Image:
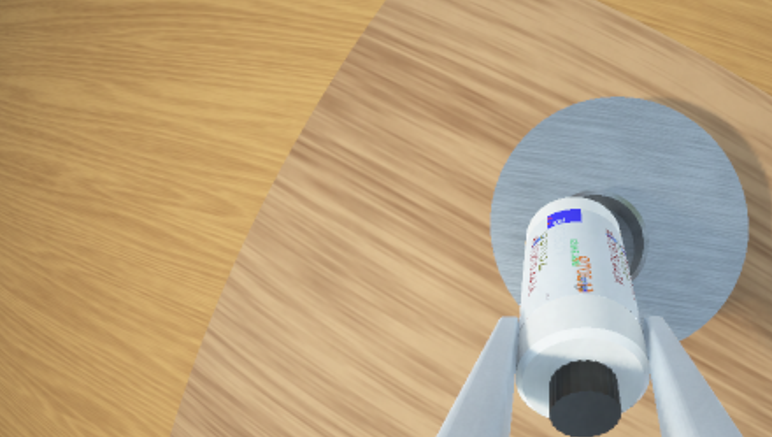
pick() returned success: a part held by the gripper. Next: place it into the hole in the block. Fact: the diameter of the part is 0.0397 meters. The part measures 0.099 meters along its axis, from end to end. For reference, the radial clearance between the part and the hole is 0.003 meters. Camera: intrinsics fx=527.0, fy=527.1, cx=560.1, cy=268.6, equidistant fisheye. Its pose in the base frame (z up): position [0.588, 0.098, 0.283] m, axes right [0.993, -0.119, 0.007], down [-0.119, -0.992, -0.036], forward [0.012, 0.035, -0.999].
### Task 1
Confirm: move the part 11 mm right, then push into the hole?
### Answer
Not yet. Swing the part's back end 35° up in the image, pivoting on its leading end. Then make that move, and push it straight in.
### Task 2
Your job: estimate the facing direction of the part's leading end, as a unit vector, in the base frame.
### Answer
[0.06, 0.57, -0.82]
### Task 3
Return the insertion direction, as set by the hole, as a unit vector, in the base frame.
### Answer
[0.00, 0.00, -1.00]
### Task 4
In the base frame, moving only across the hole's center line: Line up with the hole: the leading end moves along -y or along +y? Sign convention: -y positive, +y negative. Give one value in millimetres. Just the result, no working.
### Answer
1
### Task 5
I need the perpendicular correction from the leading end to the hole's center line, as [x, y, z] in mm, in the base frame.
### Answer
[11.2, -1.5, 0.0]
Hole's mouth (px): (596, 242)
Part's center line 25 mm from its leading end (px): (575, 269)
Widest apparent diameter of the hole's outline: 98 px
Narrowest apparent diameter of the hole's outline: 96 px
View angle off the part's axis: 29°
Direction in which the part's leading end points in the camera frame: [-0.01, -0.54, 0.84]
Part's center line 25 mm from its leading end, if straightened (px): (575, 231)
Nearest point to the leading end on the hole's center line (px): (600, 237)
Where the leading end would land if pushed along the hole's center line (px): (571, 242)
